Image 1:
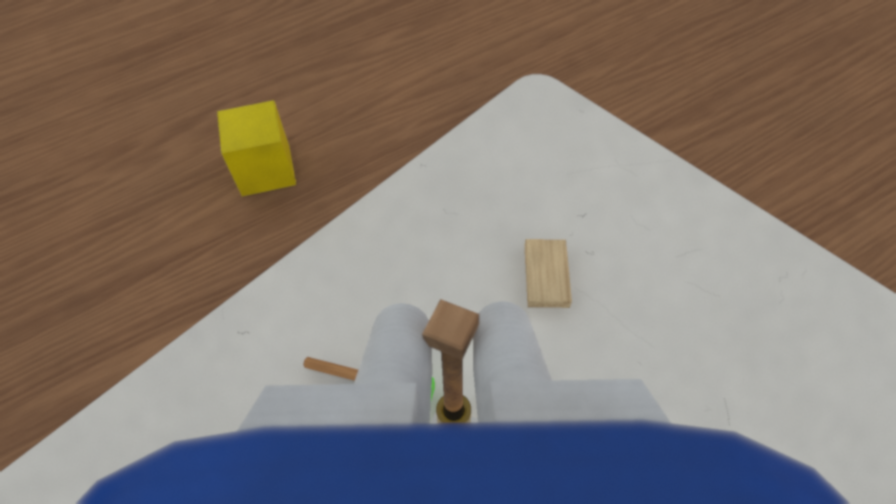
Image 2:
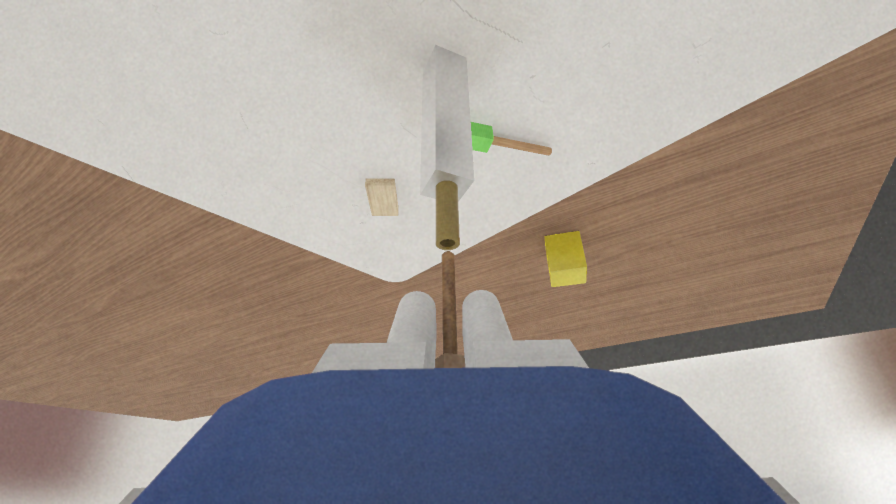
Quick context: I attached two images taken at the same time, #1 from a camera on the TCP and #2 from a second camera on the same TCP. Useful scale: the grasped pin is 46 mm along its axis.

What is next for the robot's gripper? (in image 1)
It's lined up and straight, so guide it straight in.
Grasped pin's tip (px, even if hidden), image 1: (453, 403)
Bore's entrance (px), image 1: (453, 409)
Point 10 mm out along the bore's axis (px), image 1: (453, 396)
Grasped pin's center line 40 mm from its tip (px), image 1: (451, 335)
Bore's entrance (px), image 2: (447, 244)
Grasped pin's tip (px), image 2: (447, 253)
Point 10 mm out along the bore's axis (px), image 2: (448, 266)
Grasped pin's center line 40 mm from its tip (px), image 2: (450, 357)
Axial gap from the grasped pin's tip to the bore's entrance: 3.9 mm
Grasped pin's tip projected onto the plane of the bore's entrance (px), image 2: (447, 244)
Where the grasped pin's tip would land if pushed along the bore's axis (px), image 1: (453, 408)
